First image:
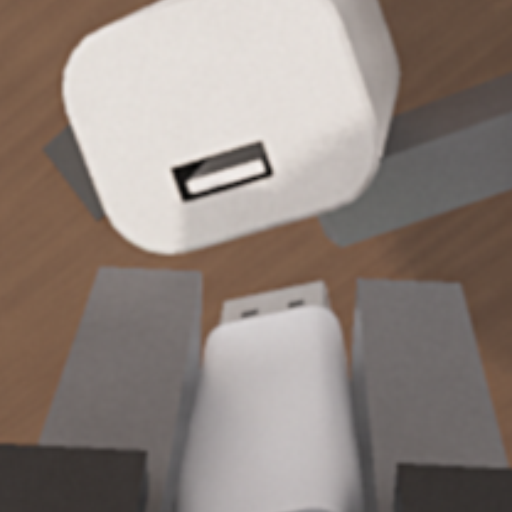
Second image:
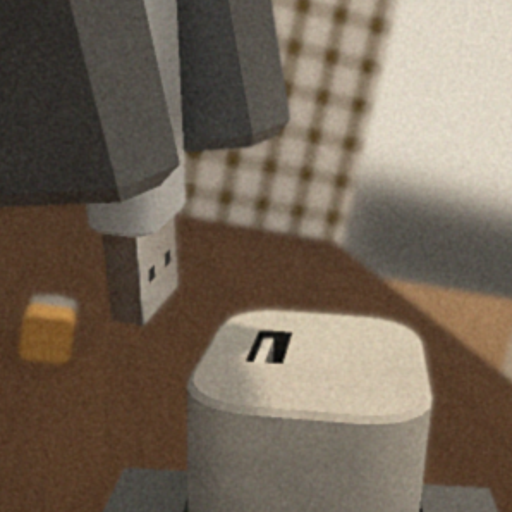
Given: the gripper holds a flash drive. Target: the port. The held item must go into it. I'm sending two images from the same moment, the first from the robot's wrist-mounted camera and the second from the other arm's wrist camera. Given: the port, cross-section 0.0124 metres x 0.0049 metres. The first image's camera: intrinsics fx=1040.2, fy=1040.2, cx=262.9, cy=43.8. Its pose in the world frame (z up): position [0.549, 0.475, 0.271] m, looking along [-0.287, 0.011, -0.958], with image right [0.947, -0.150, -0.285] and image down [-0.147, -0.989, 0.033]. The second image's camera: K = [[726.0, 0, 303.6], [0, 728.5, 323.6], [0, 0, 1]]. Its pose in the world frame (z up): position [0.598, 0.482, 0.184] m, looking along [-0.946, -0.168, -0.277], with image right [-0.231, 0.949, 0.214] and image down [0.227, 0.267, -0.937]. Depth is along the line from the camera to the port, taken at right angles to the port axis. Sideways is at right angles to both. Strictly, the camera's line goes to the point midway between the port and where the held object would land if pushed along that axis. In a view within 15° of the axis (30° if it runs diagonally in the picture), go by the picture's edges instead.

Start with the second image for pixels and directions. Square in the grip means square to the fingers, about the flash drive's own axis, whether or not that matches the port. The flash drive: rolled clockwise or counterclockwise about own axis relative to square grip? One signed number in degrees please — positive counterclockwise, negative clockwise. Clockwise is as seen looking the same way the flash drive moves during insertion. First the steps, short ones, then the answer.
Across its leading end, its midline runs from (130, 301) to (162, 305)
Square in the fingers, that would run from (132, 299) to (160, 307)
So it's rolled about 15° counterclockwise
Answer: 15
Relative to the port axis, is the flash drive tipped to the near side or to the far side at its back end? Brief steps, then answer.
If it were straight, the flash drive would be seen about 72° from end-on
It's seen about 64° from end-on
Its back end leans 72 - 64 = 8° to the near side, so its leading end points to the far side
Answer: near side
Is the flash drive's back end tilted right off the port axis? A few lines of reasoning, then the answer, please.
Leading end at (146, 303)
10 mm back along its center line: (140, 231)
If it were straight, that would be at (144, 228)
The difference has a component of 2.6 px left
At about 8.13 px/mm, that's 2.6 / 8.13 = 0.3 mm
Its back end leans asin(0.3 / 10) = 2° that way, so its leading end points right
Answer: no
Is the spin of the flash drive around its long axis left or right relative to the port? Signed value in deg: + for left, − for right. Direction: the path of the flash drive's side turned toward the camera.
7
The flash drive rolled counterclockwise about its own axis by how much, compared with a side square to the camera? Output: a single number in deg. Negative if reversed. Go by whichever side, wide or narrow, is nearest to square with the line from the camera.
-25
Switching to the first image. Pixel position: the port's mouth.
(221, 171)
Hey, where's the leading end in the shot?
(277, 308)
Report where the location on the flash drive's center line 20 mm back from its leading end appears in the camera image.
(274, 385)
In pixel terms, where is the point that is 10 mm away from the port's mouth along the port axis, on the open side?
(202, 198)
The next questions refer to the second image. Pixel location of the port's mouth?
(270, 345)
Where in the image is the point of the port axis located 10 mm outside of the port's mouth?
(272, 274)
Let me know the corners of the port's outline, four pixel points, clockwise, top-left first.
(259, 329), (292, 331), (282, 364), (245, 361)
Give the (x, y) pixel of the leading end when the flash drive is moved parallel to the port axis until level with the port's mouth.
(147, 343)
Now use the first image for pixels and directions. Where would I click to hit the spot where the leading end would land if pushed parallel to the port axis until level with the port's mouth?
(285, 290)
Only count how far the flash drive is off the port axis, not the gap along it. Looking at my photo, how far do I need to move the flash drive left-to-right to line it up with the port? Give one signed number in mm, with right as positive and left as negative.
-13.5 mm
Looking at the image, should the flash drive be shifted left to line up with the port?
Yes
